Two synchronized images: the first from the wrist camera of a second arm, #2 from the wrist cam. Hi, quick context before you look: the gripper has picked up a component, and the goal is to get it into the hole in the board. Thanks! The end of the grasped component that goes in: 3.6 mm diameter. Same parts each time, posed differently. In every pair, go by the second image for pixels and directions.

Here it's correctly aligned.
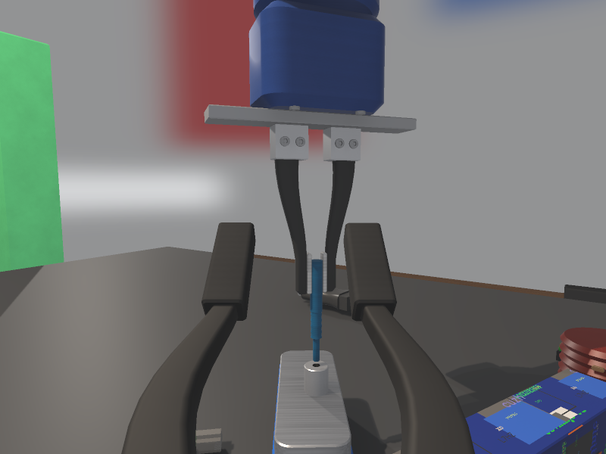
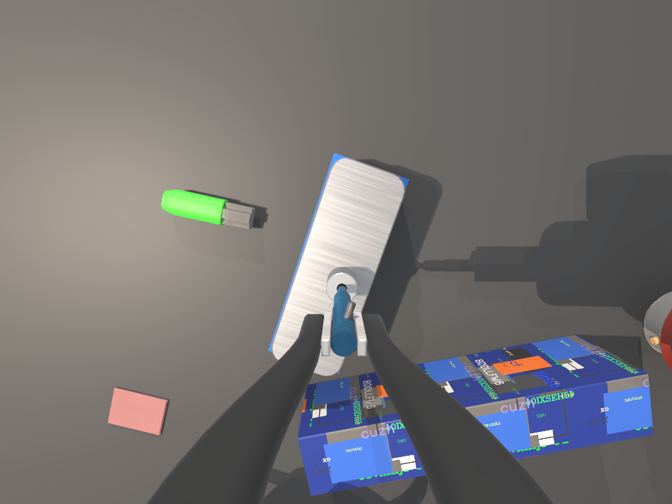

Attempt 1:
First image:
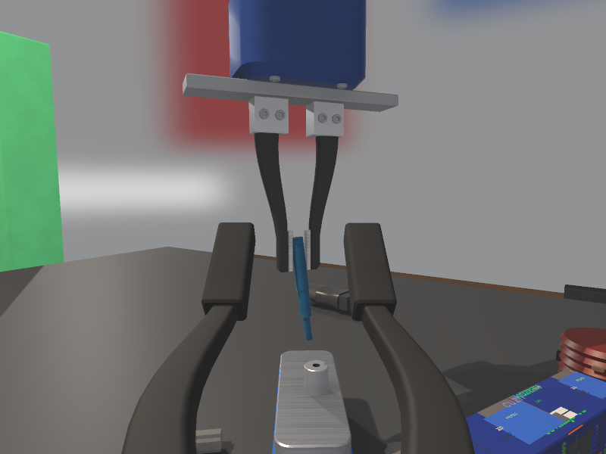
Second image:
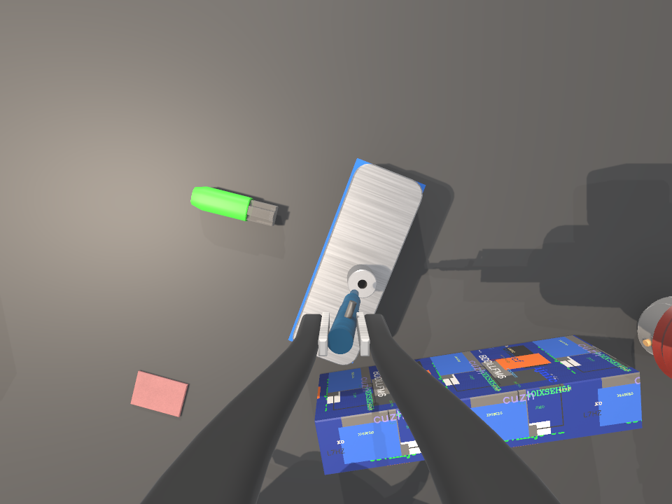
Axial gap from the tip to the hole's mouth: 15 mm
